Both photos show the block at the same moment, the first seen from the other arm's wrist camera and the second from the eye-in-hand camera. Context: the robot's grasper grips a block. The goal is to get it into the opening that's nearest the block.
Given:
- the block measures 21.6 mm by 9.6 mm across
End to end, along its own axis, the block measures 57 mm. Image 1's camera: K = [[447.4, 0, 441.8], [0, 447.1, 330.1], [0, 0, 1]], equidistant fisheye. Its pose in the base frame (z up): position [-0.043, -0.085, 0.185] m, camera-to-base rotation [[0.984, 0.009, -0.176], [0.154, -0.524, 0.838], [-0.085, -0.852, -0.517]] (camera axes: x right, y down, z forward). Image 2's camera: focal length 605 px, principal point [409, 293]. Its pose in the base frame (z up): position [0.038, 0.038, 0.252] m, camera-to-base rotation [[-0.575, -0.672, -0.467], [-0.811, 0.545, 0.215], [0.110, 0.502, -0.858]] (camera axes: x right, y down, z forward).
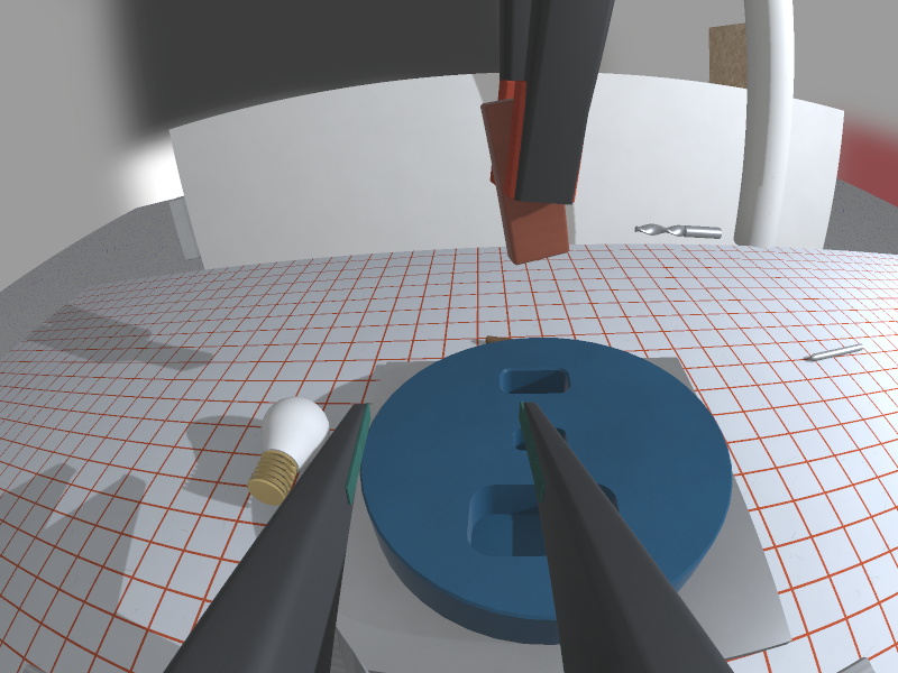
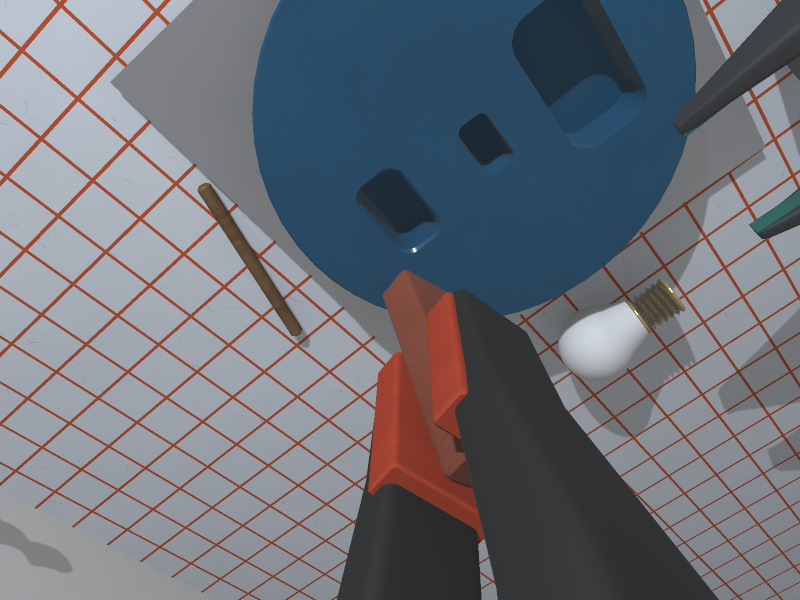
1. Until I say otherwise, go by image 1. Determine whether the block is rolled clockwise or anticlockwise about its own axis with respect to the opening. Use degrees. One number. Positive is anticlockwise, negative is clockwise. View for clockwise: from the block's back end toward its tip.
+14.9
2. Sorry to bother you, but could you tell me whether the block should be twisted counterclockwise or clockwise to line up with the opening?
Clockwise
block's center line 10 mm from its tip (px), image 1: [535, 229]
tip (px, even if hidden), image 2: [425, 299]
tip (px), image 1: [538, 254]
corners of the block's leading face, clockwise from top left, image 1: [509, 256], [559, 244], [568, 252], [516, 265]
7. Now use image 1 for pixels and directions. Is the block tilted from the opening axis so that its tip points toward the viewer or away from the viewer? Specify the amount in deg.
3.6 deg away
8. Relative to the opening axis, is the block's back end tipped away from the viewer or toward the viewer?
toward
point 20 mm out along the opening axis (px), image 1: [536, 341]
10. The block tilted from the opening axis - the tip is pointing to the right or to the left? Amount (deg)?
6.9 deg right
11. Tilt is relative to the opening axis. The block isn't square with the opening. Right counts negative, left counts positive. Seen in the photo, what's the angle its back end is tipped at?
6.9°
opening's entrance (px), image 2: [399, 212]
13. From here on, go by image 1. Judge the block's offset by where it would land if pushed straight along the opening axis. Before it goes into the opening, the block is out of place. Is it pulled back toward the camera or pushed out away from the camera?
Pulled back
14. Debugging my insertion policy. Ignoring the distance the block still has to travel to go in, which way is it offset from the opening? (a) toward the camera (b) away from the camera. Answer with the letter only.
a
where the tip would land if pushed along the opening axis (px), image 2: [402, 210]
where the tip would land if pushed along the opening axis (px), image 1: [535, 381]
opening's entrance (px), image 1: [534, 379]
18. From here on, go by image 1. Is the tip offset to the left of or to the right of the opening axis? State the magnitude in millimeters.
0 mm
